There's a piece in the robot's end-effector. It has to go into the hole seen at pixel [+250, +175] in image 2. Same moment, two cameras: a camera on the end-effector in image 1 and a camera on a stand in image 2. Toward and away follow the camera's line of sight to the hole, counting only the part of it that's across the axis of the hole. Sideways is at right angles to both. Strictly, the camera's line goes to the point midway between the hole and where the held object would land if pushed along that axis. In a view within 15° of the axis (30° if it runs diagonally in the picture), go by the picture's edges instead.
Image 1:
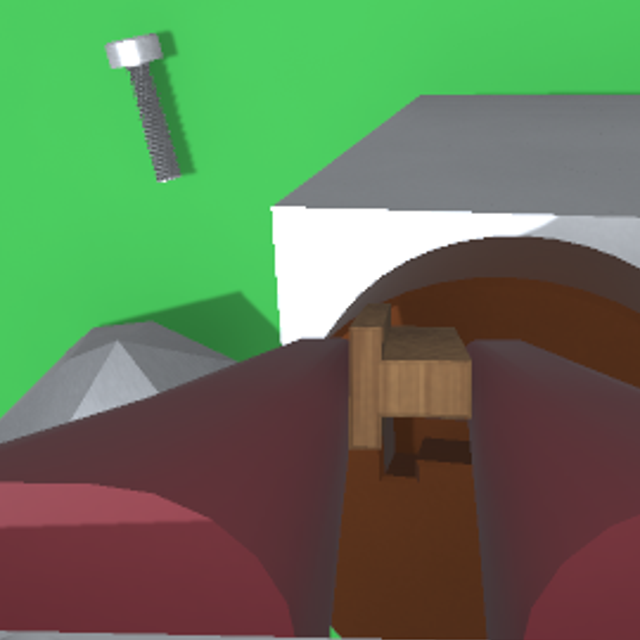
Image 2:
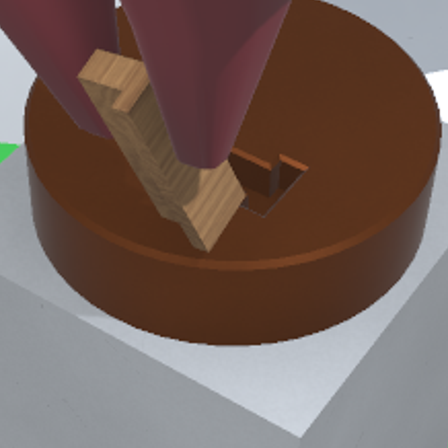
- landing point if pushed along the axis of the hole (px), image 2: (198, 238)

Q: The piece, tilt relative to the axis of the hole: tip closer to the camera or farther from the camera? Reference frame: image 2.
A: farther

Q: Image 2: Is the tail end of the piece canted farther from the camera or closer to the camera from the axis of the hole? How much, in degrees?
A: closer, 9°
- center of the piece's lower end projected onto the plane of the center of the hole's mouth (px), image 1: (418, 330)
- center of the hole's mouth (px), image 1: (426, 441)
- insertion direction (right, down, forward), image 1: [0.23, -0.31, 0.92]
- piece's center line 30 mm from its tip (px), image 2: (132, 96)

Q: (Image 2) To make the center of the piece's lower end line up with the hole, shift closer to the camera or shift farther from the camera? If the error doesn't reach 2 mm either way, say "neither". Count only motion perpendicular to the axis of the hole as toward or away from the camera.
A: farther

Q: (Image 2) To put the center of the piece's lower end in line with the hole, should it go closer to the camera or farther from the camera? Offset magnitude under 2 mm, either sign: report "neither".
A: farther
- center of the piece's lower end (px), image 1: (410, 346)
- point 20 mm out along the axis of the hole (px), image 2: (256, 83)

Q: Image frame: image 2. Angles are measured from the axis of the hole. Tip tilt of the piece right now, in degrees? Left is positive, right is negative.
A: -19°

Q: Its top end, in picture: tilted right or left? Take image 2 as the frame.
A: left
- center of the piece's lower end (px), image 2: (199, 215)

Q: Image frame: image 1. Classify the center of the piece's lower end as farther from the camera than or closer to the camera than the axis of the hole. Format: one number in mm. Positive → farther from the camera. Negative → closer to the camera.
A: -15
